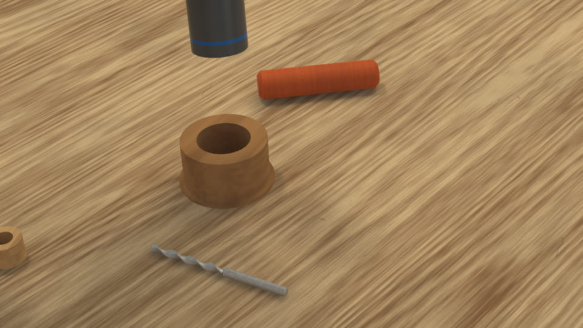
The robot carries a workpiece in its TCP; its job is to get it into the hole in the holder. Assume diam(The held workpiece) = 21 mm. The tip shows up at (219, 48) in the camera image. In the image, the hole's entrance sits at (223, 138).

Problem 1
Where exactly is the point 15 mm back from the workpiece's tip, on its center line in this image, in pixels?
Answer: (215, 9)
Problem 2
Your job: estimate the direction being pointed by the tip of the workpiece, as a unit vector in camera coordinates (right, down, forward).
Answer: [0.06, 0.90, 0.44]
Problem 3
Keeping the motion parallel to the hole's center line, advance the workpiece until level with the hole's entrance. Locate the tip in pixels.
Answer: (228, 149)
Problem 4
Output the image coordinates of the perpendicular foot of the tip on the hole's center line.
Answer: (214, 38)
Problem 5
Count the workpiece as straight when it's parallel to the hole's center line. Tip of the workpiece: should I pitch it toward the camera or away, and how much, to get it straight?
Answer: Away, 10°
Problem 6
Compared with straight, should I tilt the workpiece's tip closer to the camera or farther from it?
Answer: Farther from the camera.
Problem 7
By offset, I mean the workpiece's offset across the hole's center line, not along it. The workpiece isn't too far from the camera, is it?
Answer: No, it isn't.
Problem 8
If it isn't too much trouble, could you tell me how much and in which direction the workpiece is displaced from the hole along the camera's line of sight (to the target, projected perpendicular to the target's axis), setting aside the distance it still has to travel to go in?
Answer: 8.1 mm toward the camera
